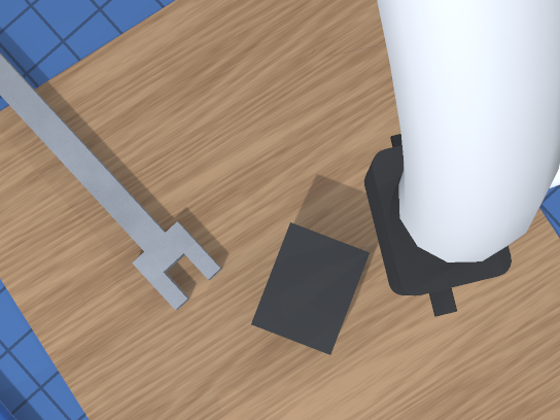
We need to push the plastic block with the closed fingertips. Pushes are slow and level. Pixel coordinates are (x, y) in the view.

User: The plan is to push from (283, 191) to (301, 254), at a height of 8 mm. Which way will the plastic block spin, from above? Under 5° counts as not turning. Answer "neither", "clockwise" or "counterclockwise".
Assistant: neither
